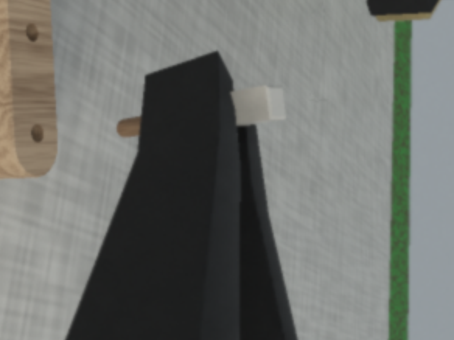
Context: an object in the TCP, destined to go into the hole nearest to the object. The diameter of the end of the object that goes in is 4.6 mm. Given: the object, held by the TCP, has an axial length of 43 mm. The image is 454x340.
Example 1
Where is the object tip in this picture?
x=118, y=129
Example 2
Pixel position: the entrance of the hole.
x=37, y=133
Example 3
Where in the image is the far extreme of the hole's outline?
x=43, y=132
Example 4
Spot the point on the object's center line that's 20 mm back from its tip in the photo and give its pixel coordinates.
x=185, y=117
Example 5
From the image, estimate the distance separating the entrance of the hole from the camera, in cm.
19.4 cm
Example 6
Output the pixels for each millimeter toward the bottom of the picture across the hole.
3.8
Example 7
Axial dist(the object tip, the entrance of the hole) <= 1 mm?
No
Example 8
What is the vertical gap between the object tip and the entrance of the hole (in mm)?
25
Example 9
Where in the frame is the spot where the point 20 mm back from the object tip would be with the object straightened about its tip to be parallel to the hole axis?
x=190, y=124
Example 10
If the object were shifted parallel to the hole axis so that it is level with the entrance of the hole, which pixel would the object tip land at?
x=38, y=135
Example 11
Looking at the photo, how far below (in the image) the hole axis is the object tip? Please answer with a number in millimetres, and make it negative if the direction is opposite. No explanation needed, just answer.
+1
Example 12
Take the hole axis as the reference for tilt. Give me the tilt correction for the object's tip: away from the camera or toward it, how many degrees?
Toward the camera, 5°
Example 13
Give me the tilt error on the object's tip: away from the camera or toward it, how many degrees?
Away from the camera, 5°
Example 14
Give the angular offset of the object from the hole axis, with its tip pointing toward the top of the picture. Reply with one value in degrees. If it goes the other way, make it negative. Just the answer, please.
-4
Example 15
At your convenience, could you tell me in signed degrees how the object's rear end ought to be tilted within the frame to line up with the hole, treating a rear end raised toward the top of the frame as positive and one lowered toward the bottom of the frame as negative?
-4°
